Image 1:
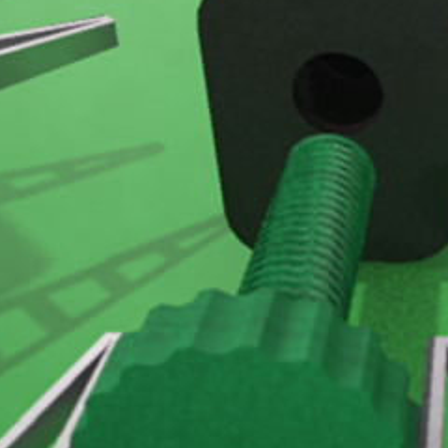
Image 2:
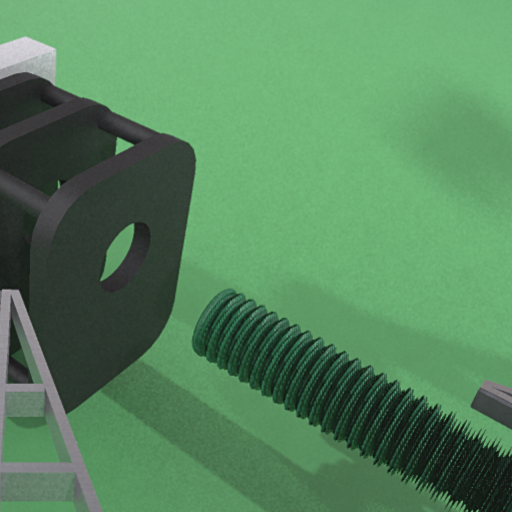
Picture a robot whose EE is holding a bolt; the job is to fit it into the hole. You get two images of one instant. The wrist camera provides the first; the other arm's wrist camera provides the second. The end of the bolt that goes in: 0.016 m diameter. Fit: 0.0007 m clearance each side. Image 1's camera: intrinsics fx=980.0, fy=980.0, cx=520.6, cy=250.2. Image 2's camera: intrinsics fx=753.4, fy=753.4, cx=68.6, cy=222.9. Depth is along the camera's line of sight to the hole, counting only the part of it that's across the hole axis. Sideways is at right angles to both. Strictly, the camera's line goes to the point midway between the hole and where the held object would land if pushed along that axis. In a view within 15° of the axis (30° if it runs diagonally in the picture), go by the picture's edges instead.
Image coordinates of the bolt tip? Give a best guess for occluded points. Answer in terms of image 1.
(330,172)

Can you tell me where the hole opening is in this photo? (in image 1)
(337,95)

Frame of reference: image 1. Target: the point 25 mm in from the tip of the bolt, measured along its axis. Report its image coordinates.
(308,251)

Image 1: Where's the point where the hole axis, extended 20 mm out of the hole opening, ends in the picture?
(323,142)

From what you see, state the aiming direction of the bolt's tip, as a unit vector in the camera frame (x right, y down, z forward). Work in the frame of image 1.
[-0.03, -0.55, 0.84]

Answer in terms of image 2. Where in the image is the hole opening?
(125,257)

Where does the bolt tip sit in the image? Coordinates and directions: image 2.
(212,320)

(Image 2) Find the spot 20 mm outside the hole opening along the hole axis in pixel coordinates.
(199,300)

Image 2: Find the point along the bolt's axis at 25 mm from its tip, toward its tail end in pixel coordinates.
(321,384)

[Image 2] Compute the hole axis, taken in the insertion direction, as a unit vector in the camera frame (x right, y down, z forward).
[-0.72, -0.42, 0.55]

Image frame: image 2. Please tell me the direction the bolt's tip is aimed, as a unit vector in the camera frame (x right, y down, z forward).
[-0.72, -0.42, 0.55]

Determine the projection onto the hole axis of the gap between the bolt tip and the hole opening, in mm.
23.0

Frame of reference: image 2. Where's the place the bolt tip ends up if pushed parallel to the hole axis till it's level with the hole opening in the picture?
(128,270)

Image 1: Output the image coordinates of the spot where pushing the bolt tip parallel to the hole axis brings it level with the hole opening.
(346,115)

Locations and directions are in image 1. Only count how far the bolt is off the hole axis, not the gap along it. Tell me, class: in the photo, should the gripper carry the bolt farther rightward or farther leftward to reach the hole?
It should carry it farther leftward.

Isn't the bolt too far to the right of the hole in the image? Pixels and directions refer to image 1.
Yes

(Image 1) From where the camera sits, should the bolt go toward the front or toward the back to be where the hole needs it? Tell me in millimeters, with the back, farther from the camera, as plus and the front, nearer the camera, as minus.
-3.6 mm

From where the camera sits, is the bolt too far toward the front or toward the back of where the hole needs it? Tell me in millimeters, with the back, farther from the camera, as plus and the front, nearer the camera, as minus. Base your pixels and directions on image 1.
+3.6 mm

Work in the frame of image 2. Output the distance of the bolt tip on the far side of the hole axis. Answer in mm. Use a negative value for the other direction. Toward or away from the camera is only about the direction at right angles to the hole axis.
+4.0

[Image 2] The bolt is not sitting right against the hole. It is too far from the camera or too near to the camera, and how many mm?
Too far from the camera, by 4.0 mm.

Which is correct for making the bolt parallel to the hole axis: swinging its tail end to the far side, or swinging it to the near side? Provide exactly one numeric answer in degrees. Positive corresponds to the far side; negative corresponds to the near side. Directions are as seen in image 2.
0
